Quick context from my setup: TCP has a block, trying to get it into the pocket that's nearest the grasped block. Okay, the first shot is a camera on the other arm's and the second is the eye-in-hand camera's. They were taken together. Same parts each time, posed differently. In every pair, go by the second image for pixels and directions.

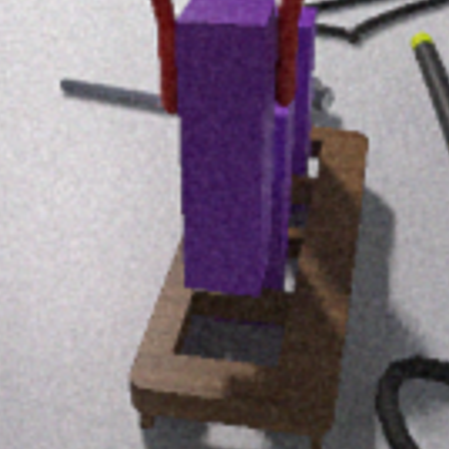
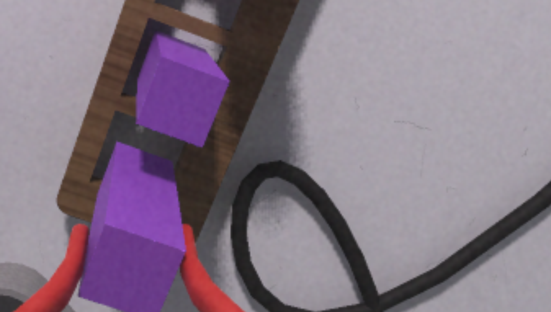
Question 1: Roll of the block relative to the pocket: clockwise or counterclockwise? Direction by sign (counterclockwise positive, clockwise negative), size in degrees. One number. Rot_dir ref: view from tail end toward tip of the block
0.0

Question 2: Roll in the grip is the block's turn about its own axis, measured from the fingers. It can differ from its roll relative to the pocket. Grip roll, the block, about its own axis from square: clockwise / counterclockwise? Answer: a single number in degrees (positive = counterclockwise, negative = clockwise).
-20.2

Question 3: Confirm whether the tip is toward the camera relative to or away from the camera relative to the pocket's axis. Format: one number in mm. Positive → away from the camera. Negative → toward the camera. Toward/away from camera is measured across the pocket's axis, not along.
0.4

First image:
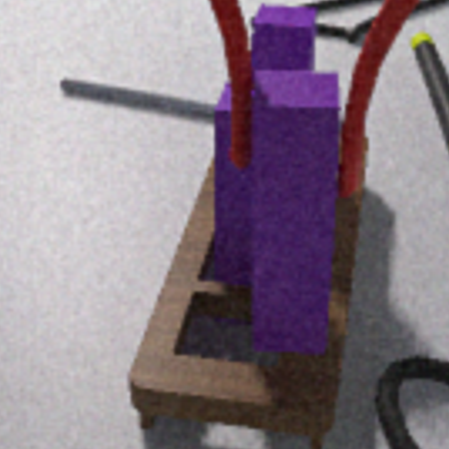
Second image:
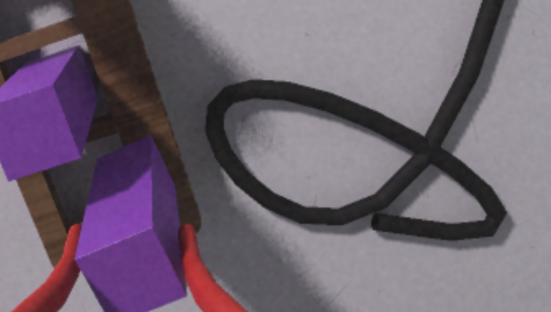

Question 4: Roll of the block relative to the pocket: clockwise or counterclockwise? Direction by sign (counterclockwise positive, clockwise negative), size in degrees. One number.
6.3

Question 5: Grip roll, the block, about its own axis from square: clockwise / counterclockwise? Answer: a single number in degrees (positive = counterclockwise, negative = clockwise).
24.9

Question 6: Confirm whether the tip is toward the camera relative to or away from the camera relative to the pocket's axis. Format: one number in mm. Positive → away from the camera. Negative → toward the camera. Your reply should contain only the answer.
-5.9

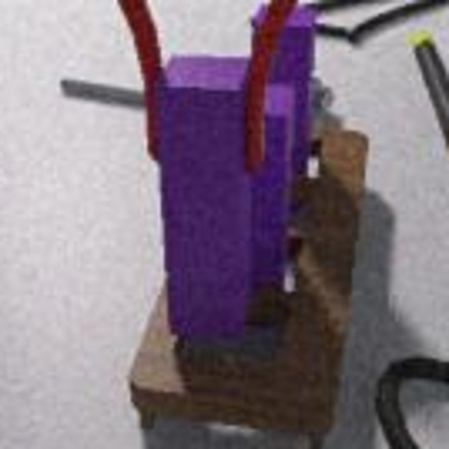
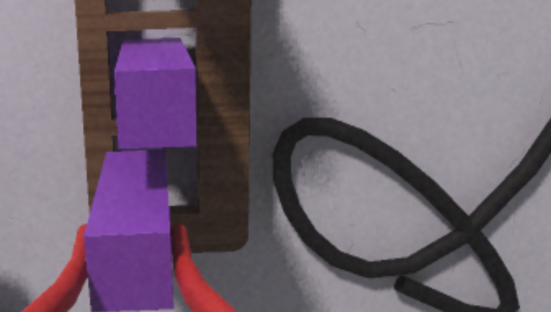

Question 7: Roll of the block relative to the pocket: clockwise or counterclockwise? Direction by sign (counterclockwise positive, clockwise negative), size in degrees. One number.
1.1

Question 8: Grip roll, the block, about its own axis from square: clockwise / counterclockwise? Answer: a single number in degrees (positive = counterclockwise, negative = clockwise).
3.4

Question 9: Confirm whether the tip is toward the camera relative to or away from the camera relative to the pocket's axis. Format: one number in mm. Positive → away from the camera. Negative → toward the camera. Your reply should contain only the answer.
0.2
